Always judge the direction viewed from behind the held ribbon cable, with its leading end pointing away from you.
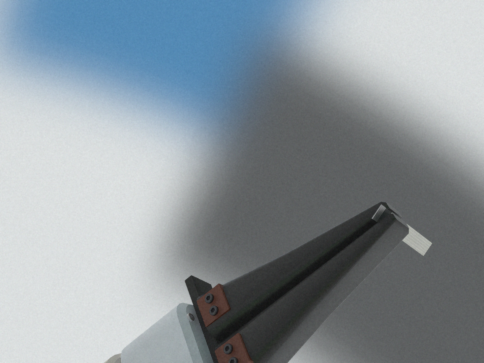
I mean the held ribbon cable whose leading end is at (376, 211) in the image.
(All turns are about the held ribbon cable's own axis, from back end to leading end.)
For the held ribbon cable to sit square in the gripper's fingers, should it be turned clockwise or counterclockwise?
Counterclockwise
